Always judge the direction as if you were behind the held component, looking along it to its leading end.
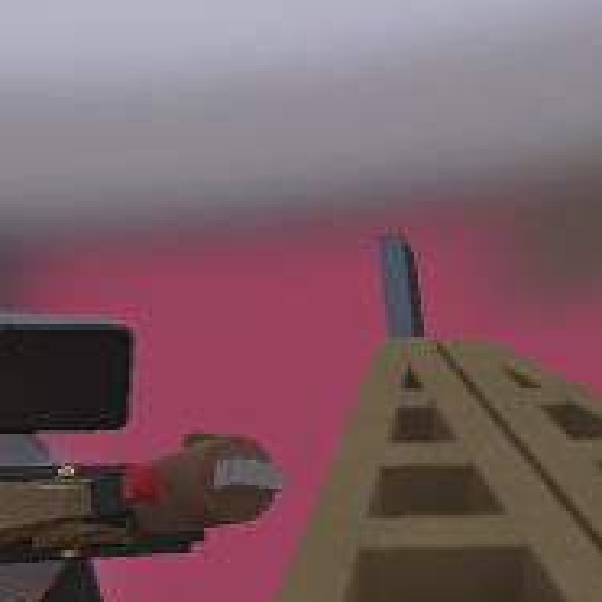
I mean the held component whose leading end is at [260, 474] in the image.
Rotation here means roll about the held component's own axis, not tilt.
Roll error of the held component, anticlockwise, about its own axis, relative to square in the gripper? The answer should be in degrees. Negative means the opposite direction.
9

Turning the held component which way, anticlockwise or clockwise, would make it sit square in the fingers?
clockwise
